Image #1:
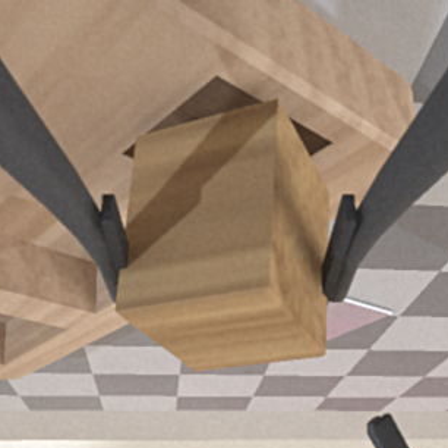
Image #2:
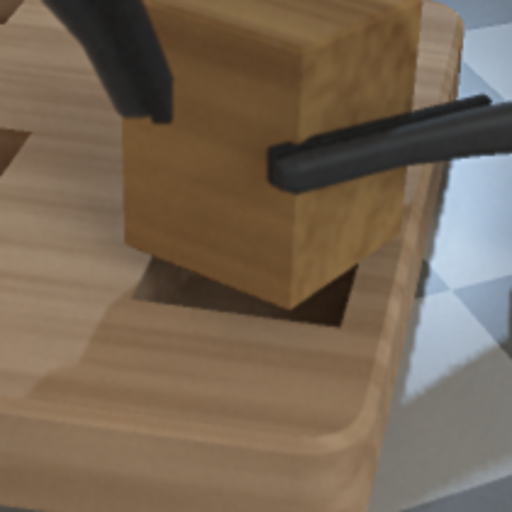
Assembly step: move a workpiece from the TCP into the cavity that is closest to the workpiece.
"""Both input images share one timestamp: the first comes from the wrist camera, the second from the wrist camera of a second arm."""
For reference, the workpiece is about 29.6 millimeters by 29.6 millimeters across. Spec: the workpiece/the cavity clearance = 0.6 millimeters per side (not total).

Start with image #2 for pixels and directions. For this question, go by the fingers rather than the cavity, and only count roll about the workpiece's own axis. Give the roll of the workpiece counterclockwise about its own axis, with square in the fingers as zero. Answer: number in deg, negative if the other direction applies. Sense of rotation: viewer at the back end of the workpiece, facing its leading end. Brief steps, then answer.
Across its leading end, its midline runs from (192, 214) to (343, 272)
Square in the fingers, that would run from (223, 203) to (313, 284)
So it's rolled about 25° counterclockwise
Answer: 25

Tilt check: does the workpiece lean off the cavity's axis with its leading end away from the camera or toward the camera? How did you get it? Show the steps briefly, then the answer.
Leading end at (266, 242)
30 mm back along its center line: (273, 54)
If it were straight, that would be at (267, 64)
The difference has a component of 11.0 px away from the camera
At about 3.34 px/mm, that's 11.0 / 3.34 = 3.3 mm
Its back end leans asin(3.3 / 30) = 6° that way, so its leading end points toward the camera
Answer: Toward

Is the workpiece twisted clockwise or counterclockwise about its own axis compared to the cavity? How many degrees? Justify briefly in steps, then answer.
Across its leading end, its midline runs from (192, 214) to (343, 272)
Matched to the cavity, that would run from (174, 229) to (358, 255)
So it's rolled about 24° clockwise
Answer: Clockwise, 24°

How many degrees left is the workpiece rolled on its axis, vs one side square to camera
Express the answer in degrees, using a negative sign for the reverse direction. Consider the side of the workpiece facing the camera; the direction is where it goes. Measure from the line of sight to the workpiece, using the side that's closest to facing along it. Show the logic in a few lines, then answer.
Across its leading end, its midline runs from (192, 214) to (343, 272)
Square to the camera, that would run from (171, 238) to (359, 246)
So it's rolled about 35° left
Answer: 35

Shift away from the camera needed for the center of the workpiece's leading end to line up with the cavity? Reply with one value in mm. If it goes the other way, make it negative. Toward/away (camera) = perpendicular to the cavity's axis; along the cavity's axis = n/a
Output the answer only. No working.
1.9

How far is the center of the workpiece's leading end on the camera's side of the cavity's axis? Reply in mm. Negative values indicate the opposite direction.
1.9
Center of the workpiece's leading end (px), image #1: (237, 162)
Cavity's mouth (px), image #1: (226, 148)
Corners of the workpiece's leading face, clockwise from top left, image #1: (142, 134), (276, 98), (325, 188), (208, 213)
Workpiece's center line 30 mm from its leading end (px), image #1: (228, 295)
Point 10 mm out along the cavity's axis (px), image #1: (227, 192)
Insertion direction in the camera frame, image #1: [-0.03, -0.97, 0.24]
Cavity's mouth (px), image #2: (258, 254)
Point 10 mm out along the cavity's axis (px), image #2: (258, 199)
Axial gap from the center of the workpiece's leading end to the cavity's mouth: 3.4 mm
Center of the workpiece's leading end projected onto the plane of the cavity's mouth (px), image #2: (266, 261)
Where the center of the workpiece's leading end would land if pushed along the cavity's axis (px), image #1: (237, 147)
